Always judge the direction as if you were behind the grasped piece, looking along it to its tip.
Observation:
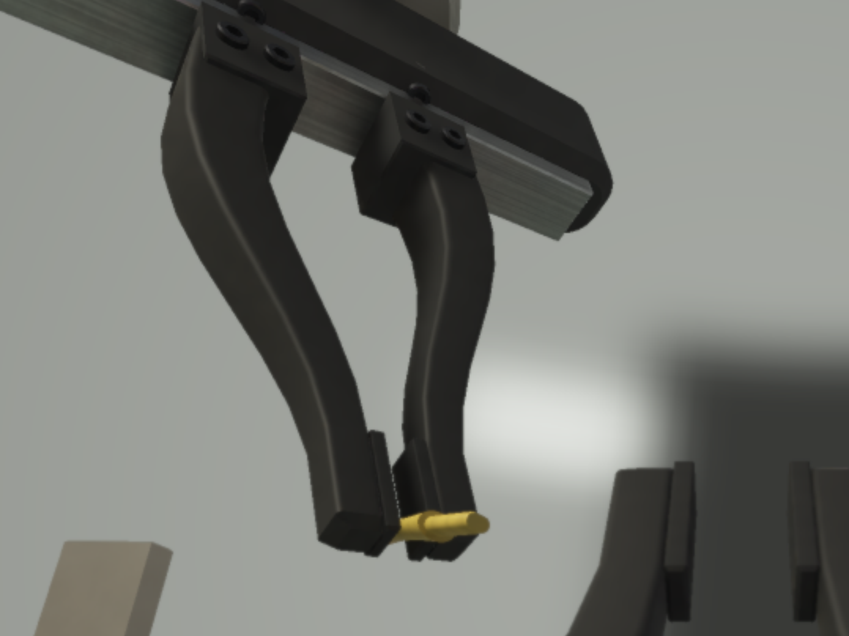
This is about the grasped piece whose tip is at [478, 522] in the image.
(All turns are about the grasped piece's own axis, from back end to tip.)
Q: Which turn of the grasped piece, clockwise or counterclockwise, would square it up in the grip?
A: clockwise
